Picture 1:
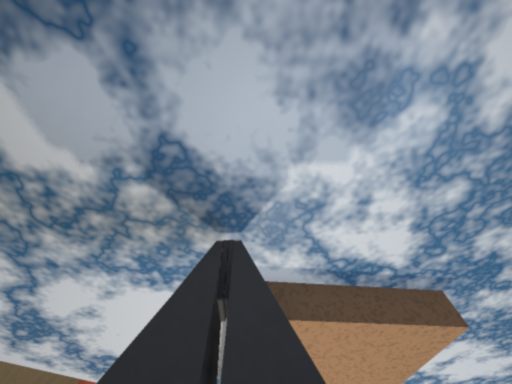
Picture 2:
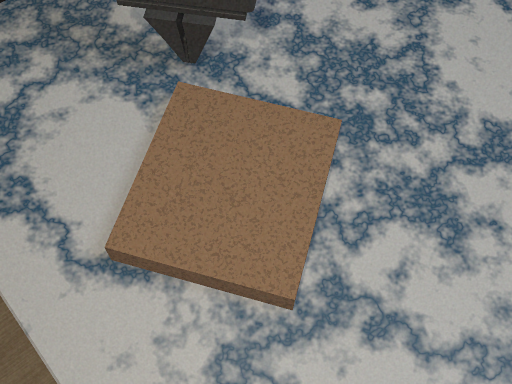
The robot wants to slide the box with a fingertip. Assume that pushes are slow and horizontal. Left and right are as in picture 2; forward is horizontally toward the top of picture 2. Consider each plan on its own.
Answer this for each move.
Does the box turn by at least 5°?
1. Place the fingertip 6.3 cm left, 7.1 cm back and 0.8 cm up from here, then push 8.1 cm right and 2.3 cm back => Yes
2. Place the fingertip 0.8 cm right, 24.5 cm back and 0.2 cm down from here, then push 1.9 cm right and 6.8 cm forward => No
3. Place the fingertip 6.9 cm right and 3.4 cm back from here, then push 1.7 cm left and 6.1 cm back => No
